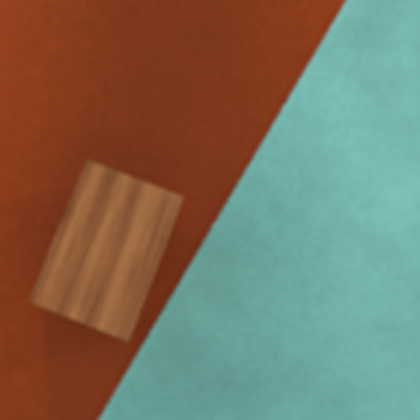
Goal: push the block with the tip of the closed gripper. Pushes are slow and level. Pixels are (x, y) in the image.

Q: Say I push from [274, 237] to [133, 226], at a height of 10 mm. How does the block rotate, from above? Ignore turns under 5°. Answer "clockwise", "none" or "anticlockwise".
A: anticlockwise
